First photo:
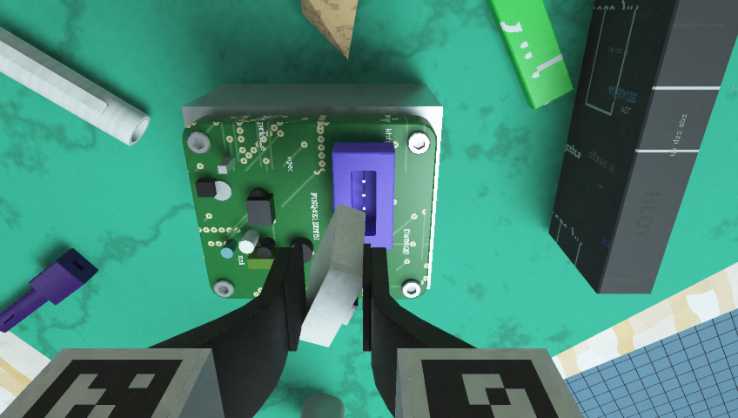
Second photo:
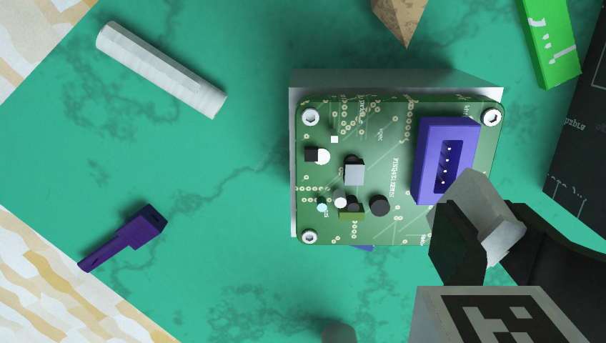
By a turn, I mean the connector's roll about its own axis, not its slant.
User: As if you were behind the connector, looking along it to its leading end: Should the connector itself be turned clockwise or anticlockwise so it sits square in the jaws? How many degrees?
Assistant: 22° anticlockwise
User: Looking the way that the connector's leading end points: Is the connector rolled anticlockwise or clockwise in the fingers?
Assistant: clockwise
